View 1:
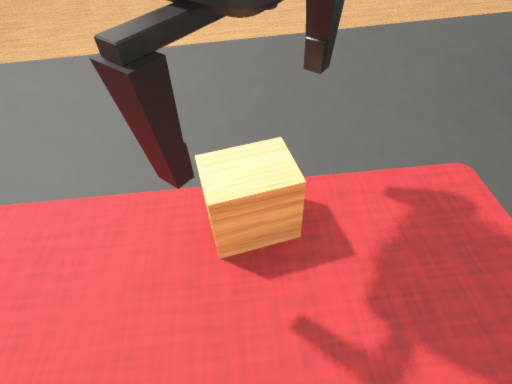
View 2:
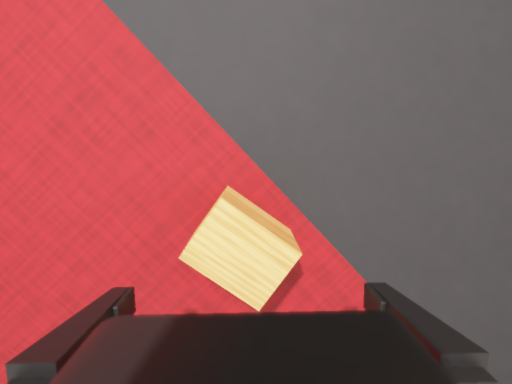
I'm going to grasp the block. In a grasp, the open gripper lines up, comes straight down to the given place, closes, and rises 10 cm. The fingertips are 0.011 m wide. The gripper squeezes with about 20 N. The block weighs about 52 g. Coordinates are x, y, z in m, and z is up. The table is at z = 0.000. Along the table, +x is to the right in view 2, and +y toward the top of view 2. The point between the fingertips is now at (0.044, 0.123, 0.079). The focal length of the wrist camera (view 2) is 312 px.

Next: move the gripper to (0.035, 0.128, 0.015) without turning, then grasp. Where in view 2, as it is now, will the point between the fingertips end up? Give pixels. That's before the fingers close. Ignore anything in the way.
(233, 237)

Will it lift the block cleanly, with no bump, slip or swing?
Yes.
